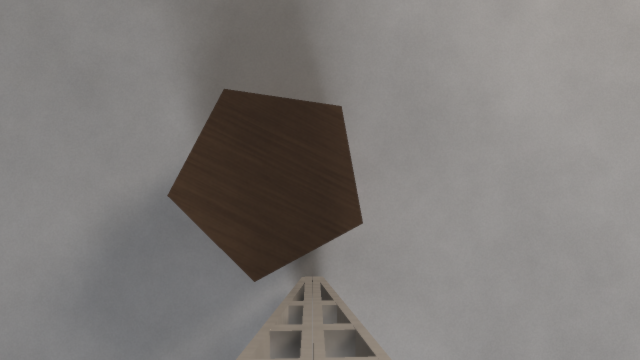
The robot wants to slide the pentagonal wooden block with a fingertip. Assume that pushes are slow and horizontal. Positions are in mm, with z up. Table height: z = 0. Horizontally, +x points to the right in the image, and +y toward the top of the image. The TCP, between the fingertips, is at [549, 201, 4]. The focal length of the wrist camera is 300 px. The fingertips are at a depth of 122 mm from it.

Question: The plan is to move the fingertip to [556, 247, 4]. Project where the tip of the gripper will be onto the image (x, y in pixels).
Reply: [329, 184]

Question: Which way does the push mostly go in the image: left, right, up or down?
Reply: up

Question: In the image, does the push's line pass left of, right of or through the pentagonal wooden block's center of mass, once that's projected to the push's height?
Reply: Right of it

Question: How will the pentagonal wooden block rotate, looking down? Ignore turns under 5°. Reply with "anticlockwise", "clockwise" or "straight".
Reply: anticlockwise
